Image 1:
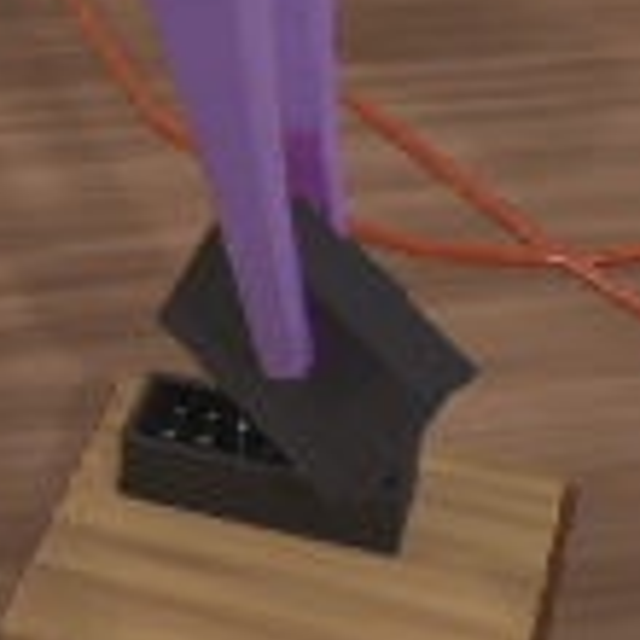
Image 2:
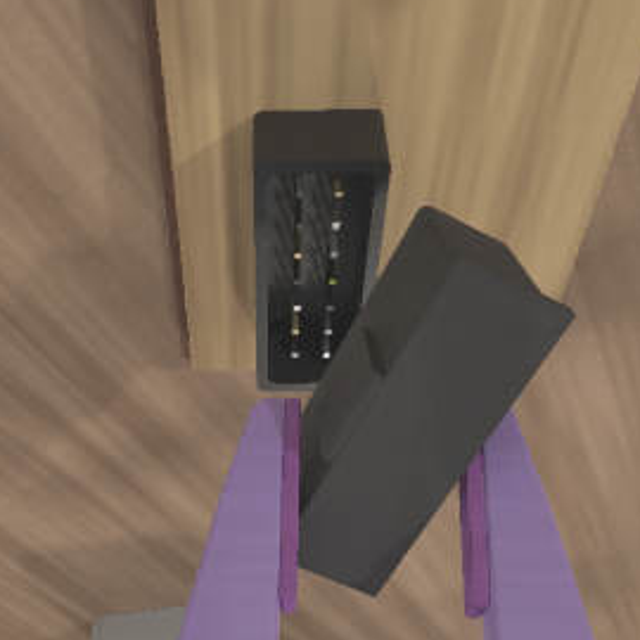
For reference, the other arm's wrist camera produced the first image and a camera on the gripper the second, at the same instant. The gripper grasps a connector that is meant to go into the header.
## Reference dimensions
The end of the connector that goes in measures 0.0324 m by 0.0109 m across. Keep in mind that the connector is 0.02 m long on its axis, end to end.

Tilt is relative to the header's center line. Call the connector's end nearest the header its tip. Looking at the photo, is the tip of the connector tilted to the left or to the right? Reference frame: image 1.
To the left.
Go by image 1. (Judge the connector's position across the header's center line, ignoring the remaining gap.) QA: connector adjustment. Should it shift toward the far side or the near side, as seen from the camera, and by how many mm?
Far side, 8 mm
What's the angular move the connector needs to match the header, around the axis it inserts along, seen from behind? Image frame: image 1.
26 degrees counterclockwise
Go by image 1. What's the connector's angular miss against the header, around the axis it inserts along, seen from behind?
26 degrees clockwise
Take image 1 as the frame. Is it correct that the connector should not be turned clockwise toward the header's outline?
Yes
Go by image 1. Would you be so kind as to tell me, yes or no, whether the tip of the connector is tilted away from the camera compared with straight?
Yes
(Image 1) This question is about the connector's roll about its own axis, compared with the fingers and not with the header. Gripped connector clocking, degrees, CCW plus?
-27°
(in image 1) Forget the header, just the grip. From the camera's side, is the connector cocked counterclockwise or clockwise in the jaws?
clockwise
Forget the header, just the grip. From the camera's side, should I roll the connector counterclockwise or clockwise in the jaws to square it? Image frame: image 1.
counterclockwise
